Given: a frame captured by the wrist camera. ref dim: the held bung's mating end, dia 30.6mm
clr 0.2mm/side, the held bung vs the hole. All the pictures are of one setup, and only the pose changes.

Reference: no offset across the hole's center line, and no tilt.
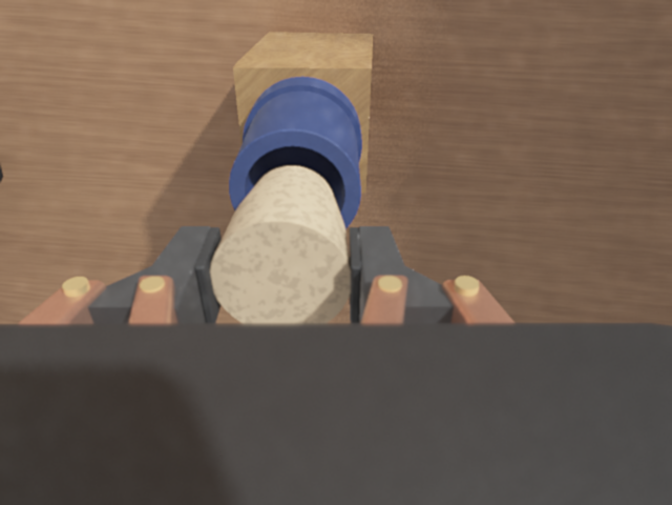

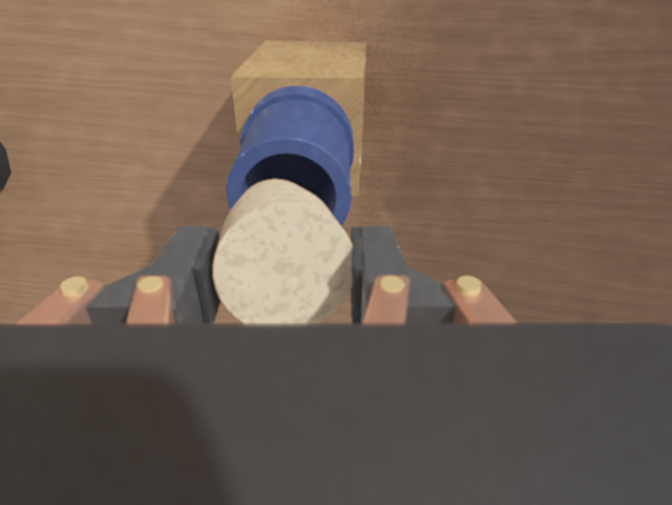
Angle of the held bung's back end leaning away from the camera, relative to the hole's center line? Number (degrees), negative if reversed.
-13
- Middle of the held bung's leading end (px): [275, 218]
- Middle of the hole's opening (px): [289, 198]
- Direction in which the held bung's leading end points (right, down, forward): [-0.18, -0.38, 0.91]
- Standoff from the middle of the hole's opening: 14.3 mm
